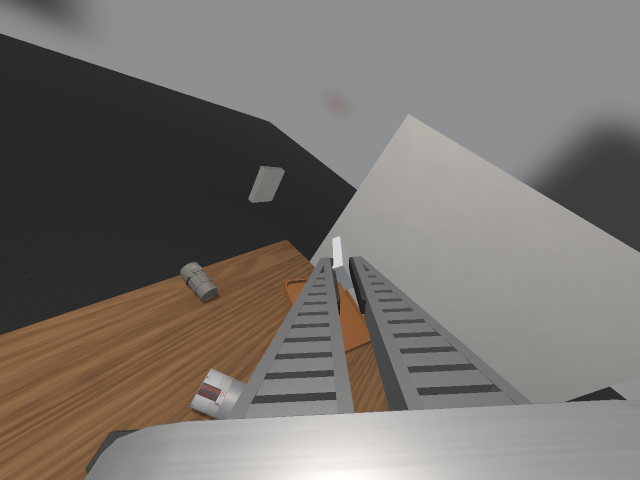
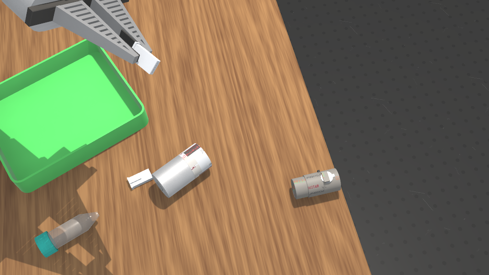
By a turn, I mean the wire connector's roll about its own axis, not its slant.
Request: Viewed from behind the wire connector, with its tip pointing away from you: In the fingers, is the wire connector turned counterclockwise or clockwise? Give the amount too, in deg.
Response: 23° counterclockwise
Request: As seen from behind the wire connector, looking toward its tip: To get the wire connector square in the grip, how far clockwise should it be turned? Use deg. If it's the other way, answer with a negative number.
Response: 23
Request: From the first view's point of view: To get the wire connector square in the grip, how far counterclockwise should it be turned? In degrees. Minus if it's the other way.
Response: -23
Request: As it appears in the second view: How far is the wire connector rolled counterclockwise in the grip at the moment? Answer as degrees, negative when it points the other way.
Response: -23
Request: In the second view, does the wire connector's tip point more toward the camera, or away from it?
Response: toward
